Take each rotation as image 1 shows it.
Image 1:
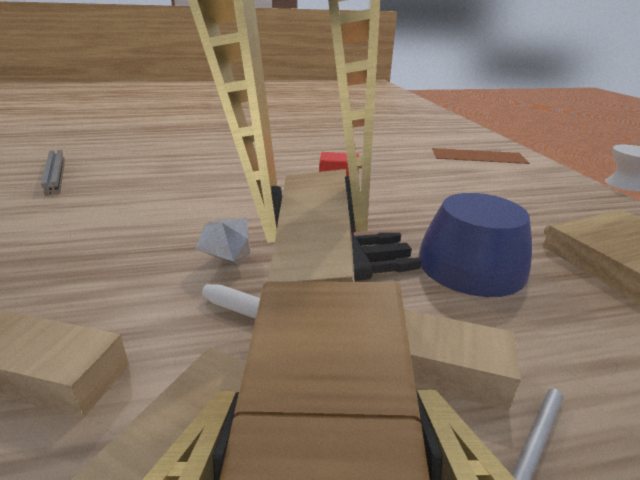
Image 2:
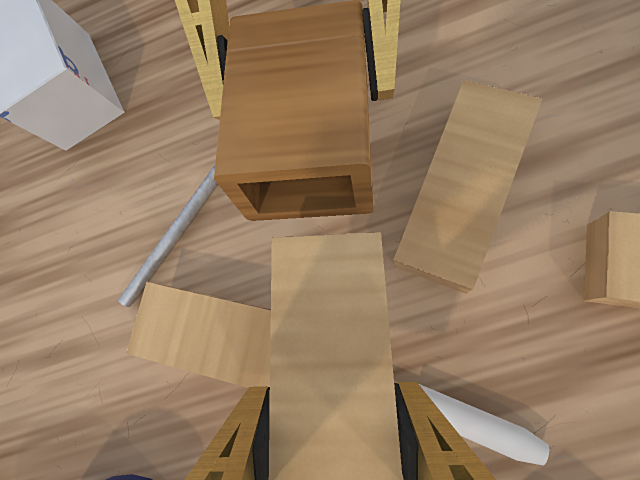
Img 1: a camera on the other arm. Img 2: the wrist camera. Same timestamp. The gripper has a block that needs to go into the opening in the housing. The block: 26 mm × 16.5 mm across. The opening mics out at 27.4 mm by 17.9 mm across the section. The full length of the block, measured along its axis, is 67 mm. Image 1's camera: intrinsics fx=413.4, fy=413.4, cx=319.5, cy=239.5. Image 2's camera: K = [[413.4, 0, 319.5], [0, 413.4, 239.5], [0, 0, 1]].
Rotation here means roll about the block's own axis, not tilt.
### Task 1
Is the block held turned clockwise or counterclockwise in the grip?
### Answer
Clockwise
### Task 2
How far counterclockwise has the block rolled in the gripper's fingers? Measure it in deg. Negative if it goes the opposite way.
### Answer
-2
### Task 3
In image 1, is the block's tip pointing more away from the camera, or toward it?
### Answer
Toward
